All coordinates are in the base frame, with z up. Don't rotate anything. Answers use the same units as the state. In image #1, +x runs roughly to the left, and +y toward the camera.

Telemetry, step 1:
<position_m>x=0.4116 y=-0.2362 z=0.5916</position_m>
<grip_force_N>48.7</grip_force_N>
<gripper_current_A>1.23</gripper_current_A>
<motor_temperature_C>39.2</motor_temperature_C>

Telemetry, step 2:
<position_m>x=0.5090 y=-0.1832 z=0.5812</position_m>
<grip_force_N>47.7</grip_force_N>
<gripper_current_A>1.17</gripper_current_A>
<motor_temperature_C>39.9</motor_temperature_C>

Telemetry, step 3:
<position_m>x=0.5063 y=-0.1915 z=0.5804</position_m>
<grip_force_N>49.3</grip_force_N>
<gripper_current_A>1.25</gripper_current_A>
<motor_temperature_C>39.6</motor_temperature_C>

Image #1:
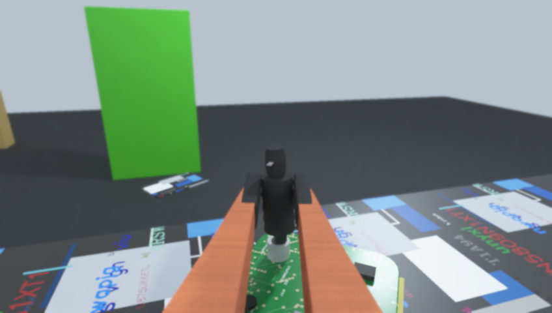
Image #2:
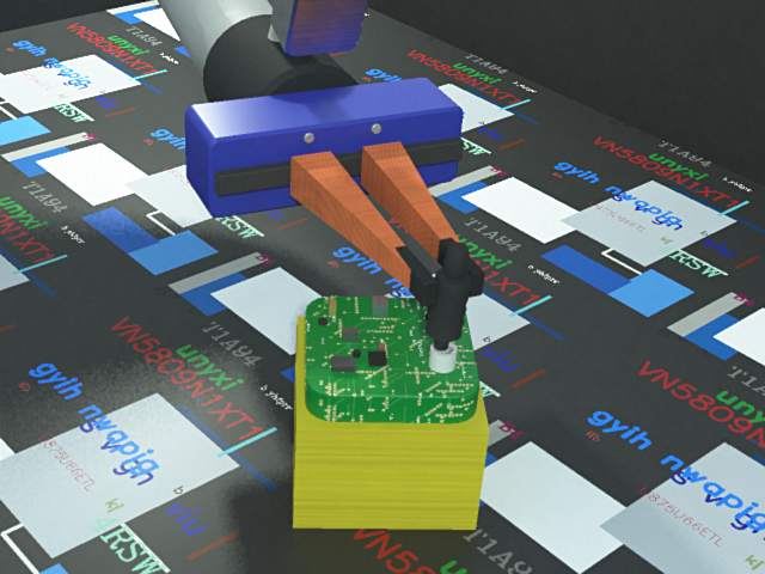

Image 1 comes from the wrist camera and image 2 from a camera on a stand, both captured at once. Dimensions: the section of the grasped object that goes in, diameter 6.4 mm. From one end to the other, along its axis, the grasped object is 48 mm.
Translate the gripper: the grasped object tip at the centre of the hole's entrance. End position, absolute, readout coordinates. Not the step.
x=0.5074 y=-0.1924 z=0.5800

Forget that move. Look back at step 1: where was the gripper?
x=0.4116 y=-0.2362 z=0.5916
